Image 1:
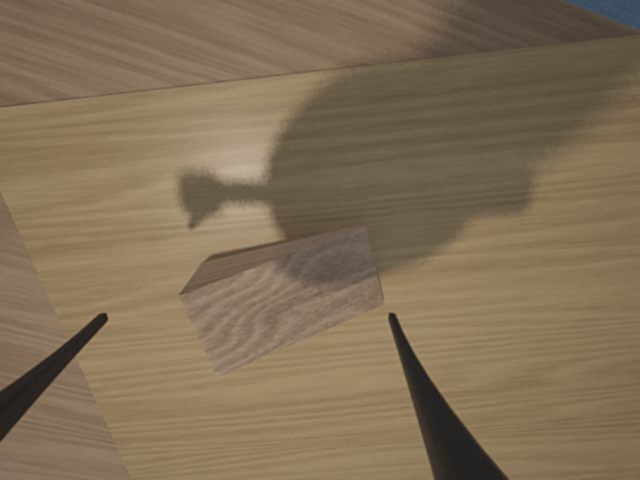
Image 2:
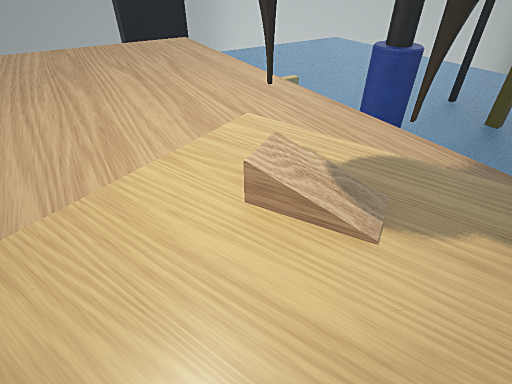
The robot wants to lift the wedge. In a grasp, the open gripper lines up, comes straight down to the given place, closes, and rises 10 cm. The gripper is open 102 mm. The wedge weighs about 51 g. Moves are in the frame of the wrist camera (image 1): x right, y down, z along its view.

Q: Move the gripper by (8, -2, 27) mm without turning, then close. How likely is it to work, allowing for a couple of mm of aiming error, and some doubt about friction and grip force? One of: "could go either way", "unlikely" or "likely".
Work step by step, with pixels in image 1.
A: Open fingertips: (162, 299) and (393, 298)
Their height above the table: 39 mm
Way in: clear.
Between the pads: nothing. They close 5 mm short of it.
Answer: unlikely

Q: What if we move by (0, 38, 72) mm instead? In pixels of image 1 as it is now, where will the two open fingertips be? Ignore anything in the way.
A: (184, 355) and (363, 355)

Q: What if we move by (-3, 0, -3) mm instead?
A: (94, 318) and (380, 318)
